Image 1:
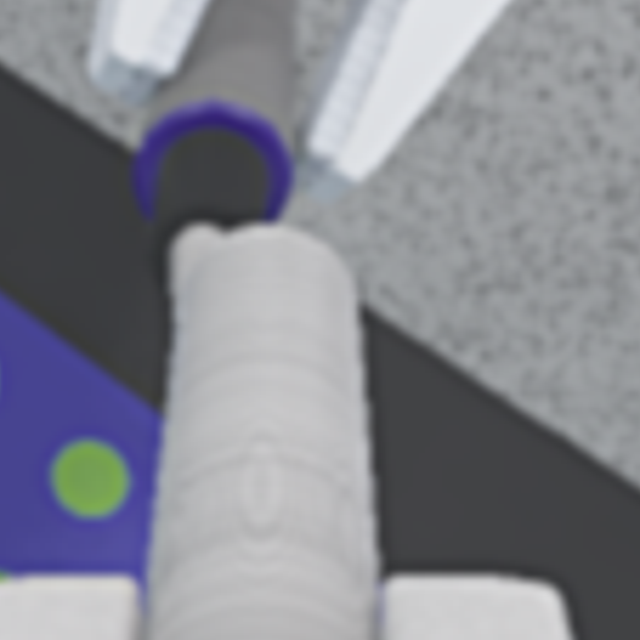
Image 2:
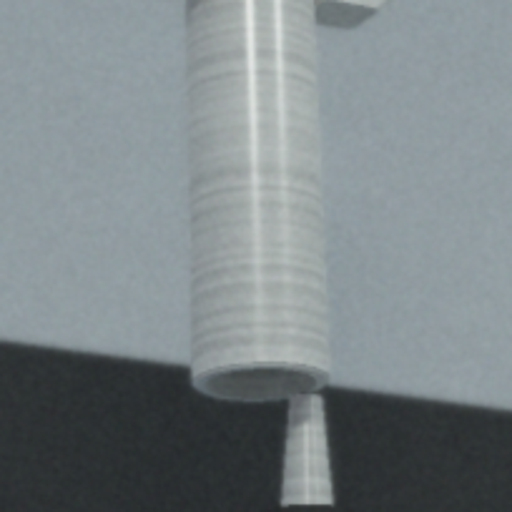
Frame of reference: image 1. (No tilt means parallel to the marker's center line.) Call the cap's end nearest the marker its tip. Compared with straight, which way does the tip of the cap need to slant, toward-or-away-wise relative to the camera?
Away from the camera
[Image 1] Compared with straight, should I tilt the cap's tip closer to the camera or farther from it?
Farther from the camera.
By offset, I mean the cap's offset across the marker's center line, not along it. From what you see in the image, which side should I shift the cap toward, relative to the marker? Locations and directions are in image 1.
The left
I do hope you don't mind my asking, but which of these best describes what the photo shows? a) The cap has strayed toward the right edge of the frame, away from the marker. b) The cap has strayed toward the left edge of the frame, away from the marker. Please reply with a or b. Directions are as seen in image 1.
a
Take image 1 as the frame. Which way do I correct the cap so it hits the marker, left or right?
left
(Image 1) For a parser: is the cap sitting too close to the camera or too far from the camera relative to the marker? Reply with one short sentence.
It is too close to the camera.
